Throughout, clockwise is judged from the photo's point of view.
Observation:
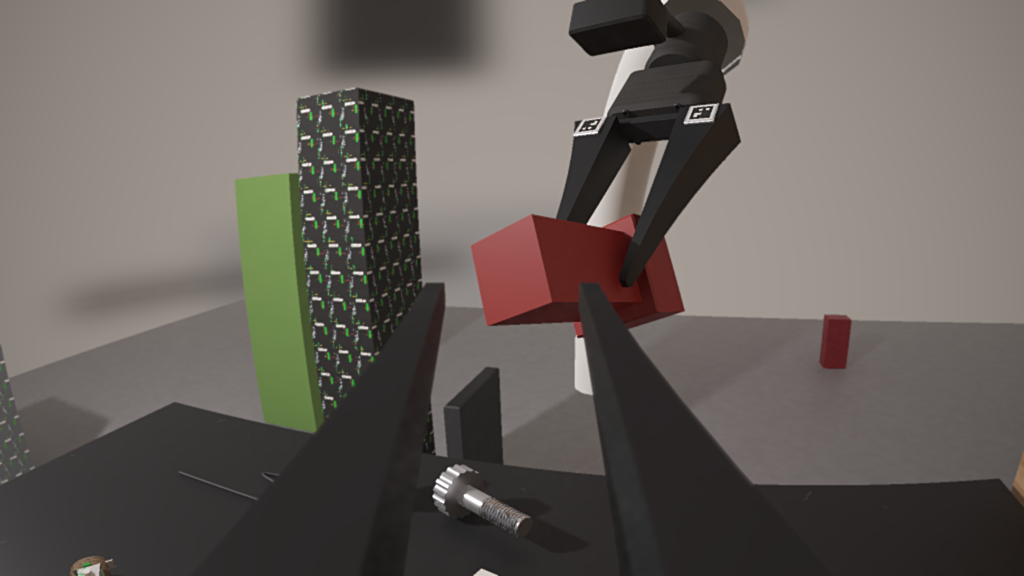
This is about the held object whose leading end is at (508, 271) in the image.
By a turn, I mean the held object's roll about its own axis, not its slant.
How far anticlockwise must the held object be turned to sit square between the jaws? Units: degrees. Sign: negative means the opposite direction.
-19.9
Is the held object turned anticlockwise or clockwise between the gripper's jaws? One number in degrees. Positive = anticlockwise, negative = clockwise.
19.9
